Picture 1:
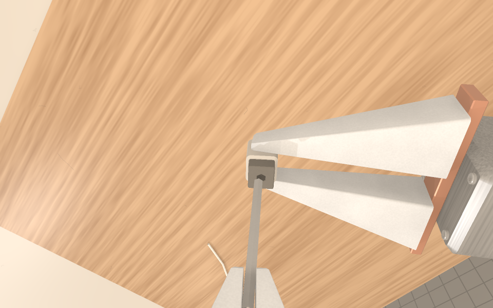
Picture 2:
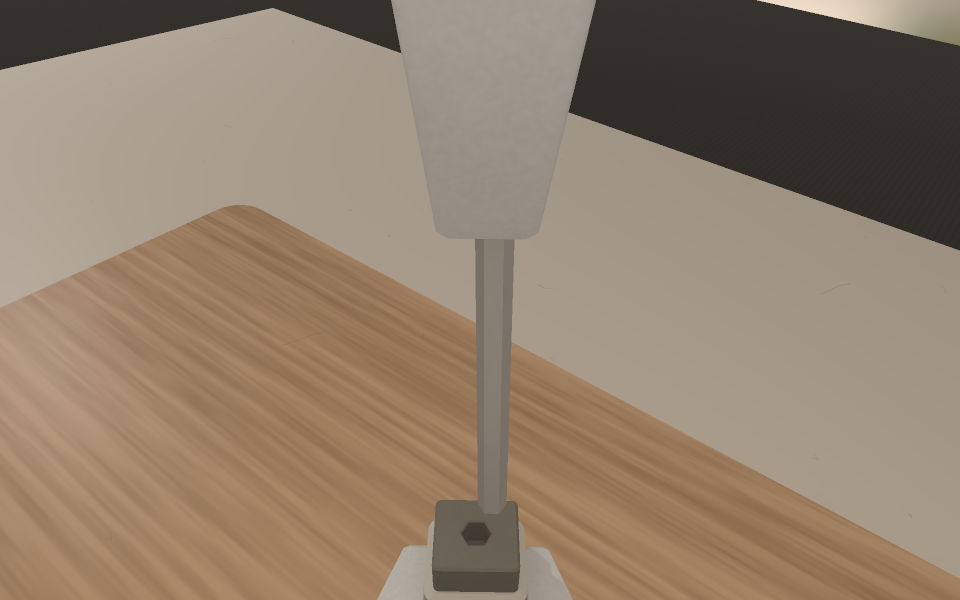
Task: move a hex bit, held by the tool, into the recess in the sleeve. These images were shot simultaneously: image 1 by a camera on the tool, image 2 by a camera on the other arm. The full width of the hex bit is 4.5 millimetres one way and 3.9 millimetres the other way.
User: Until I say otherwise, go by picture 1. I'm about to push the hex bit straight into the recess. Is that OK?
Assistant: Not yet. Twist the hex bit 4° anticlockwise, as seen from its back end. Shift the hex bit 1.3 mm to the right and 2.4 mm further from the camera. Then push it straight in.
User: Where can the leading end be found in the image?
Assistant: [258, 181]
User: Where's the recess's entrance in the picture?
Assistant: [261, 178]
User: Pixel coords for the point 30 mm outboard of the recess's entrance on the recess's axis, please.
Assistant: [259, 220]
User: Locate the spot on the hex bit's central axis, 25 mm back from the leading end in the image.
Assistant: [255, 218]
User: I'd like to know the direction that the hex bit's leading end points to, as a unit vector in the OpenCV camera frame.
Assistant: [0.08, -0.58, 0.81]
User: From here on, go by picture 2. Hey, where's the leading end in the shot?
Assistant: [492, 504]
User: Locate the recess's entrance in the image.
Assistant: [476, 533]
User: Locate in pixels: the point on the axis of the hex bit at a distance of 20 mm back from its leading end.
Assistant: [493, 415]
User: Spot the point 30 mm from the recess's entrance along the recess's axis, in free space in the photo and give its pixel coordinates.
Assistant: [478, 404]
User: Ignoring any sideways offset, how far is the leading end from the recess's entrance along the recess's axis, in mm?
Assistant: 5.9 mm
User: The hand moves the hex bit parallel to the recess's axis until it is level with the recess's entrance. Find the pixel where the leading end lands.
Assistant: [491, 526]
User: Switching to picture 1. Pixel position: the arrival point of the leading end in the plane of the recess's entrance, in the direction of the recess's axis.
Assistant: [258, 174]
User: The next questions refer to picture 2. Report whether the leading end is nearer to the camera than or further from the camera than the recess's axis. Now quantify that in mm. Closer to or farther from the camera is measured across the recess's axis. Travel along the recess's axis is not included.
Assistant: 1.3 mm further
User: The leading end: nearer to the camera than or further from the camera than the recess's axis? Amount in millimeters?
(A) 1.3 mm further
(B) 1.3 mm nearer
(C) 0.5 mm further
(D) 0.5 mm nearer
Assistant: A
